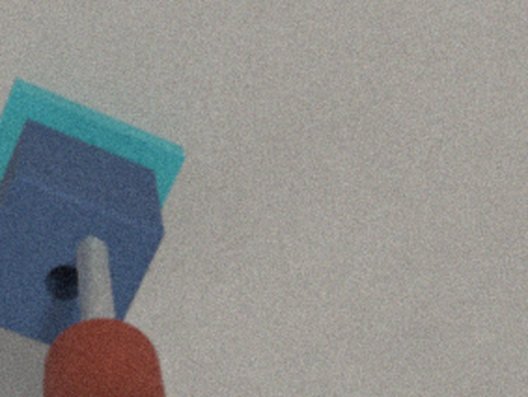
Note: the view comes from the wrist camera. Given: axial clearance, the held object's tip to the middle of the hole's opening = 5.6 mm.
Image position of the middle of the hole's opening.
(64, 283)

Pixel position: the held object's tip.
(90, 236)

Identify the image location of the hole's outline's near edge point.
(65, 264)

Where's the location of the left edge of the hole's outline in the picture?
(44, 282)

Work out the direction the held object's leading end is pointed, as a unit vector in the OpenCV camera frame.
[-0.06, -0.36, 0.93]

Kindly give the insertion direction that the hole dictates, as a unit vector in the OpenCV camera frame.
[-0.03, -0.36, 0.93]

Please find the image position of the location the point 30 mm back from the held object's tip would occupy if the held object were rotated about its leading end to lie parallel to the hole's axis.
(90, 358)

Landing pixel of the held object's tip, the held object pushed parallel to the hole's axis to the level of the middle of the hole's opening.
(90, 219)

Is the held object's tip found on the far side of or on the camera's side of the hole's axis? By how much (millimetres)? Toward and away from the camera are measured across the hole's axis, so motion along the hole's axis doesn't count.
camera's side, 7.9 mm

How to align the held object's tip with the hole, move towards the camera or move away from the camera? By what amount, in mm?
away, 7.9 mm

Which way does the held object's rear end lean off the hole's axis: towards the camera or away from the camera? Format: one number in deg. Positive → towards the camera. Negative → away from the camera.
0.3

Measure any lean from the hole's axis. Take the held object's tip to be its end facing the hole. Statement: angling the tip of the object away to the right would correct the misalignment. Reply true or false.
true

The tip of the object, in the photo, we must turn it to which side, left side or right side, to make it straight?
right
